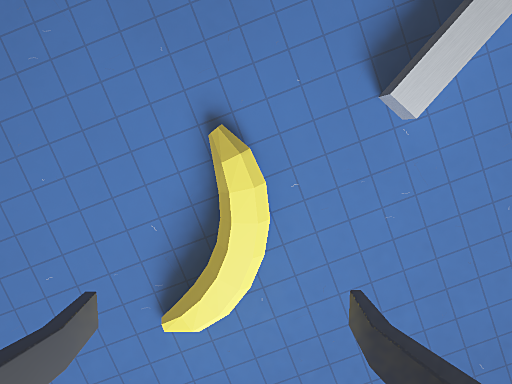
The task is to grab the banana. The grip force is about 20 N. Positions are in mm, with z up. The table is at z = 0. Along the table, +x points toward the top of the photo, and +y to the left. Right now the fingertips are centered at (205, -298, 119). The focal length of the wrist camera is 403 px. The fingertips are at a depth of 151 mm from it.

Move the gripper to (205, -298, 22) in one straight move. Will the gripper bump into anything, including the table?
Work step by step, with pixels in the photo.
Path of the gripper's tip: (224, 309) to (234, 239)
Height above the table: 119 mm to 22 mm
Nothing is in the way.
Answer: No
